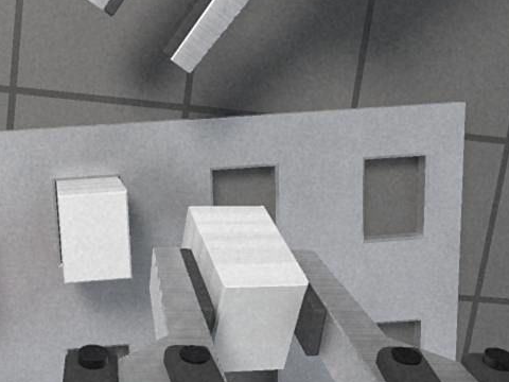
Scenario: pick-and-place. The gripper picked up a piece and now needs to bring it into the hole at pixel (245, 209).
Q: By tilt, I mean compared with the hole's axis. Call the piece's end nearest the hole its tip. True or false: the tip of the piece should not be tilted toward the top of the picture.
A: True
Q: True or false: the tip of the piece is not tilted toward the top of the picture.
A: False
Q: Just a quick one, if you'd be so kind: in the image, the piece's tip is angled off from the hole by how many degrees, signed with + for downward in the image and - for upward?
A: -22°
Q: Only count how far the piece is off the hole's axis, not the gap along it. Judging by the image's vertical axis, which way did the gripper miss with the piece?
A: Down
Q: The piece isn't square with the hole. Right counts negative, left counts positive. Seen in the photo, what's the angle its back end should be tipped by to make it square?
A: 4°
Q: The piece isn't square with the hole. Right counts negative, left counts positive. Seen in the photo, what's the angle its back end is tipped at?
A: -4°
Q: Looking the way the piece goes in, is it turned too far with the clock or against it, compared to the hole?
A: With it
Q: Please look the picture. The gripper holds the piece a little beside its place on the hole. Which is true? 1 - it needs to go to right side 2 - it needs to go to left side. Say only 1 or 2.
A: 1
